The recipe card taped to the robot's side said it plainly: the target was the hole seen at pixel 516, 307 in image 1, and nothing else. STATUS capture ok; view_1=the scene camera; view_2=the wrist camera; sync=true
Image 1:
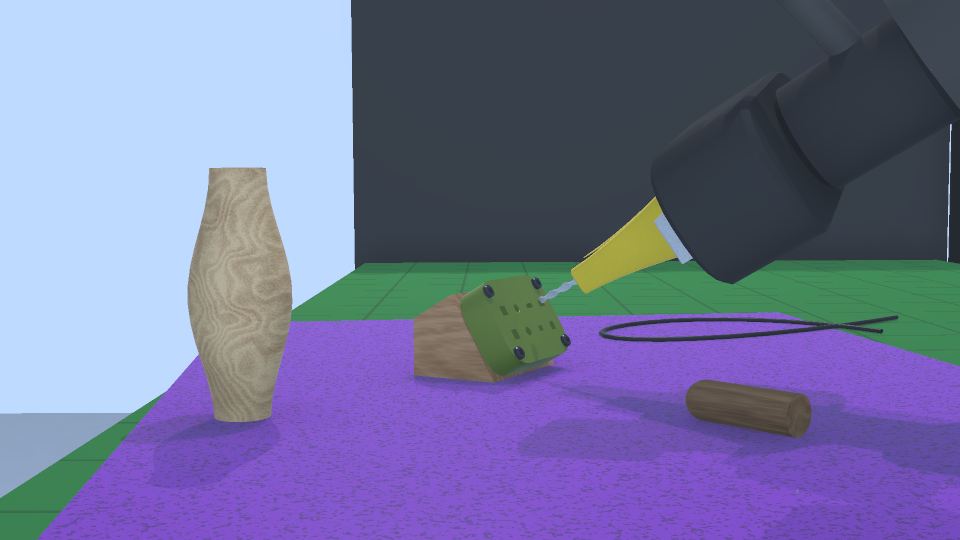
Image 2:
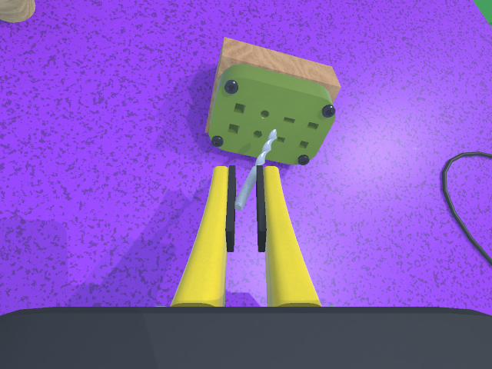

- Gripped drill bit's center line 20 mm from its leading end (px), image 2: [262, 158]
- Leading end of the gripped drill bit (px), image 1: [540, 300]
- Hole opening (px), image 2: [264, 114]
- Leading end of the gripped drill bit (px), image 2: [274, 132]
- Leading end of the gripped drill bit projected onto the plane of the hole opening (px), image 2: [273, 119]
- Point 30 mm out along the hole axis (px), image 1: [567, 277]
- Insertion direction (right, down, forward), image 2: [0.00, -0.70, 0.72]
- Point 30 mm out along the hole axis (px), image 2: [267, 153]
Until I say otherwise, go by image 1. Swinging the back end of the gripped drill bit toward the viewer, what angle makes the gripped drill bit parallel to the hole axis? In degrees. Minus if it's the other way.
-19
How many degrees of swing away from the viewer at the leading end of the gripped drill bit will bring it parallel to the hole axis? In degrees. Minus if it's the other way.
-19
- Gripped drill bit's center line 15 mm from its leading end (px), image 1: [561, 288]
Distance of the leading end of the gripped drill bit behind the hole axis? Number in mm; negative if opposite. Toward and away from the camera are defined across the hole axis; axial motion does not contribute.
5
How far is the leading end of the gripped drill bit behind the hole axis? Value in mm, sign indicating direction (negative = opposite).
5
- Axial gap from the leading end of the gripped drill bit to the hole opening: 10 mm
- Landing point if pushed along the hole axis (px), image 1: [523, 310]
